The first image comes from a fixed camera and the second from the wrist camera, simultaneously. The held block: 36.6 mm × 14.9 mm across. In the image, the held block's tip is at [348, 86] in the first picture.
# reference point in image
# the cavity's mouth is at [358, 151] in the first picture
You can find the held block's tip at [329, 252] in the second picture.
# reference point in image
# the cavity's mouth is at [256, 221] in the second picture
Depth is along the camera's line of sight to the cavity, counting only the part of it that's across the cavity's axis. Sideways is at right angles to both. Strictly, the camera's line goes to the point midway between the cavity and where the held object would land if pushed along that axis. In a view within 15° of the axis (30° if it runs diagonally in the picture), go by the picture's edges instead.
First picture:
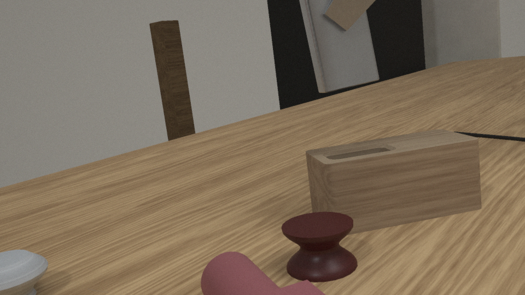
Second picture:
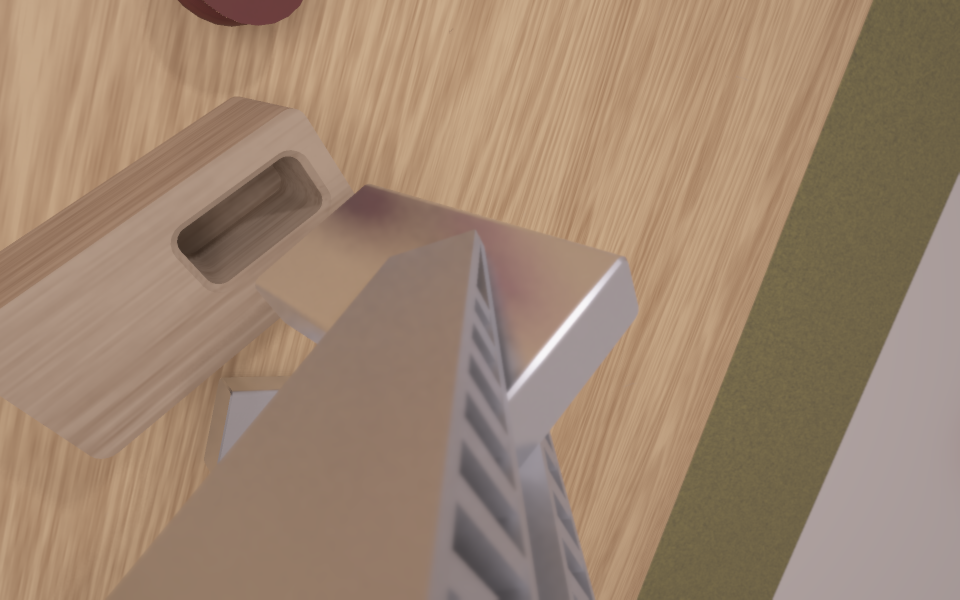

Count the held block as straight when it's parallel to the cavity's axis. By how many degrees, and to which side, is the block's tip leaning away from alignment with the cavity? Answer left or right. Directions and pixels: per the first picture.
6 degrees, right
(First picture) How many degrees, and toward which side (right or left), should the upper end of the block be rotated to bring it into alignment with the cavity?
6° to the right
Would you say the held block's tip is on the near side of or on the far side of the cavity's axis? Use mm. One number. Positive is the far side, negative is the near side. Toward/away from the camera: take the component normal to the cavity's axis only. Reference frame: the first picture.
-2
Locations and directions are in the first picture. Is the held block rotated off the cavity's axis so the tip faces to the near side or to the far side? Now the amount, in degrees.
1 degree to the near side
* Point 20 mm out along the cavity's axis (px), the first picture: [356, 121]
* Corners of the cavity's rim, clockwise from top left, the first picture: [323, 153], [382, 144], [395, 148], [333, 159]
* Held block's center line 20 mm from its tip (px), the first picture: [342, 55]
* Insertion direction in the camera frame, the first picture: [0.12, 0.98, 0.18]
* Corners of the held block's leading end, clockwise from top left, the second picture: [253, 282], [368, 182], [393, 226], [288, 323]
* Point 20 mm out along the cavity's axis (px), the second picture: [283, 238]
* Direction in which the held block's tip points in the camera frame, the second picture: [-0.70, -0.29, 0.65]
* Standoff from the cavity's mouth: 43 mm
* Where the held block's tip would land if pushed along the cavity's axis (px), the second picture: [263, 213]
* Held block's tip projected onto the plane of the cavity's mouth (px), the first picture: [355, 152]
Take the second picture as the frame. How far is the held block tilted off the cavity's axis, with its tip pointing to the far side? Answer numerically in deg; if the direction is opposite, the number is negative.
-5
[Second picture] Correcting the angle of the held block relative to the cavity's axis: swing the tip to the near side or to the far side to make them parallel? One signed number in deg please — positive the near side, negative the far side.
-5
